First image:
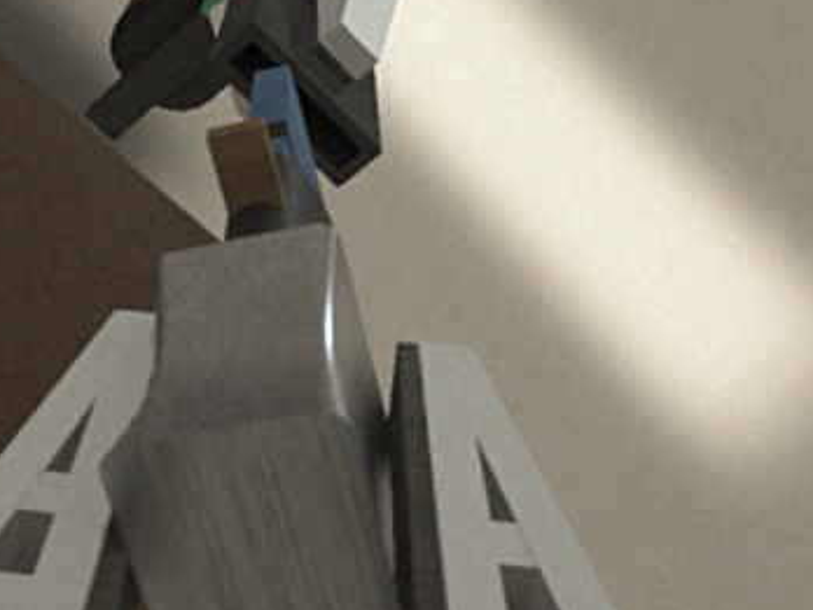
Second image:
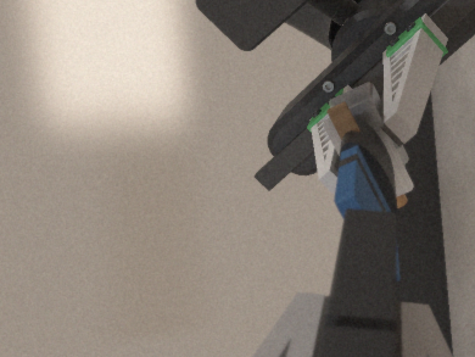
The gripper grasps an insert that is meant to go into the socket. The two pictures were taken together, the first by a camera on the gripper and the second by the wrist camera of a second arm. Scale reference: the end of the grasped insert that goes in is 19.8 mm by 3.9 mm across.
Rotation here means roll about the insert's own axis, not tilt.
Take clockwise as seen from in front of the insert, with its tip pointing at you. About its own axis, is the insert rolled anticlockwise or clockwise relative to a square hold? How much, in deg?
clockwise, 18°

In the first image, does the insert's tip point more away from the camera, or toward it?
away

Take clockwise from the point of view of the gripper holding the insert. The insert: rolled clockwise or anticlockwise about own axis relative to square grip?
anticlockwise

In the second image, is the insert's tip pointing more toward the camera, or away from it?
toward
